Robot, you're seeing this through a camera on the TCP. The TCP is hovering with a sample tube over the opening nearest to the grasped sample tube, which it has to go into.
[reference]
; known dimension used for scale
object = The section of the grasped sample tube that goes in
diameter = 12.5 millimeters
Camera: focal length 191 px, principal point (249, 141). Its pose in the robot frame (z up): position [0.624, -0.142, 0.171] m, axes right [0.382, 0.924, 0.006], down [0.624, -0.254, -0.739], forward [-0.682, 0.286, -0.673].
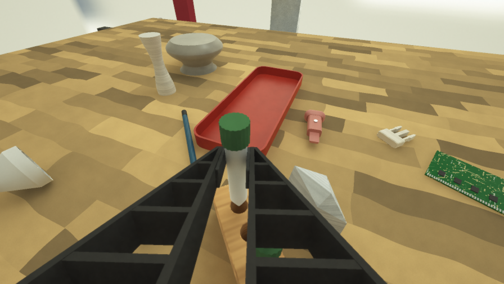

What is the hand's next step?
It's lined up and straight, so slide it straight in.

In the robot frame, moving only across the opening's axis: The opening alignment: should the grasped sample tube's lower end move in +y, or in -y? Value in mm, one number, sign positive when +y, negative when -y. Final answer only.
0.0

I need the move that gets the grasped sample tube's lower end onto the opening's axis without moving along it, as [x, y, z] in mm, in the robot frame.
[0.0, 0.0, 0.0]

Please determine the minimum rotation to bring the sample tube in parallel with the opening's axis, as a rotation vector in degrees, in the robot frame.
[0, 0, 0]
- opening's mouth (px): (239, 205)
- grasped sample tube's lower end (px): (239, 204)
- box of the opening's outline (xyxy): [230, 197, 247, 213]
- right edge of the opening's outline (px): (247, 204)
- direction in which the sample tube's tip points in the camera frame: [-0.01, 0.74, 0.67]
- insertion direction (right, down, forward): [-0.01, 0.74, 0.67]
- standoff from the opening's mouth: 1.7 mm
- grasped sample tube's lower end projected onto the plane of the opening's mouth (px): (239, 205)
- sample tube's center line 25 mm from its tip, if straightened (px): (237, 184)
